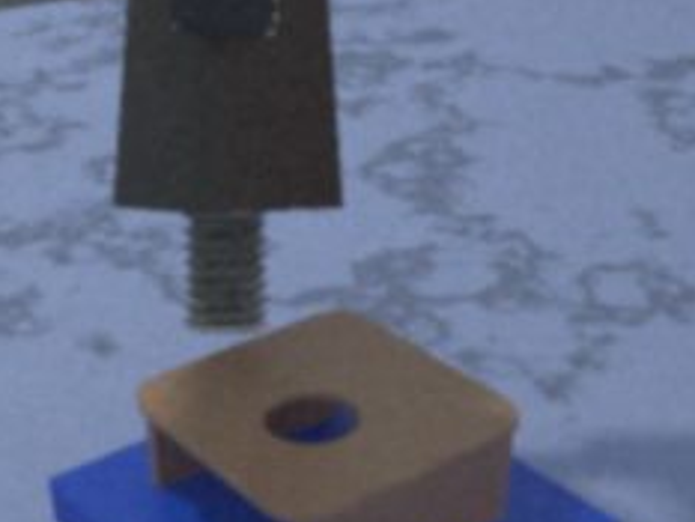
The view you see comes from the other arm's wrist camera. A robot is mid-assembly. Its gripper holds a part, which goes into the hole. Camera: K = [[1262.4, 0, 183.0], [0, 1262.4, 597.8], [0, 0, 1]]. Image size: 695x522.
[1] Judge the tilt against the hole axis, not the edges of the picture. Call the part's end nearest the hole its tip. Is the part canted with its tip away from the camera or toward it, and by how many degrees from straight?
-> Tip toward the camera, 20°

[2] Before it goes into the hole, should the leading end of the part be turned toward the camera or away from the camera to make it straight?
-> away

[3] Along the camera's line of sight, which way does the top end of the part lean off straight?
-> Away from the camera

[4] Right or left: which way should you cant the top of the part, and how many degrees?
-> Left, 2 degrees

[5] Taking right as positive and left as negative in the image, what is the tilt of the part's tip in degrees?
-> -2°

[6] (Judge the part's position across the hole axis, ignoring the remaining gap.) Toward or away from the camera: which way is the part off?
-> Away from the camera

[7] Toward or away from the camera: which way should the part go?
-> Toward the camera

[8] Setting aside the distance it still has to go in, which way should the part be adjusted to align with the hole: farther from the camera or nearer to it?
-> Nearer

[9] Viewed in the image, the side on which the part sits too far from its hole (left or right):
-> Left

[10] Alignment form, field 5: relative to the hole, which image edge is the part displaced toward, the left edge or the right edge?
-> Left edge

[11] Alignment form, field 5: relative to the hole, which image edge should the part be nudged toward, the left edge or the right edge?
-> Right edge
